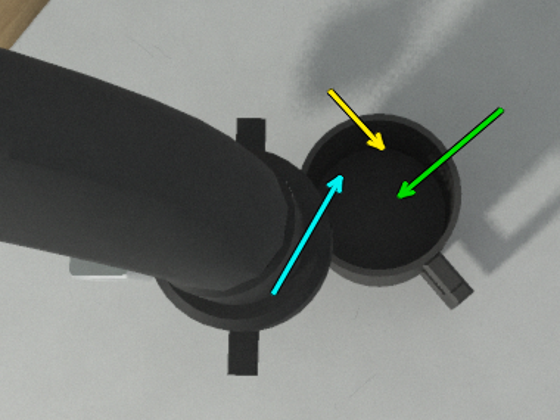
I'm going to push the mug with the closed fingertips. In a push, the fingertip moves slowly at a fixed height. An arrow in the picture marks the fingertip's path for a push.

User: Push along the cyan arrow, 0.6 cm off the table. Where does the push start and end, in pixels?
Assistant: From [273, 292] to [340, 177]

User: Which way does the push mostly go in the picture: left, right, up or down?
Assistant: up

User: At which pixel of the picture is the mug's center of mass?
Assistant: [385, 214]

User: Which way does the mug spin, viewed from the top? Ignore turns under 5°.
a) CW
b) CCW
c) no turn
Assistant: a
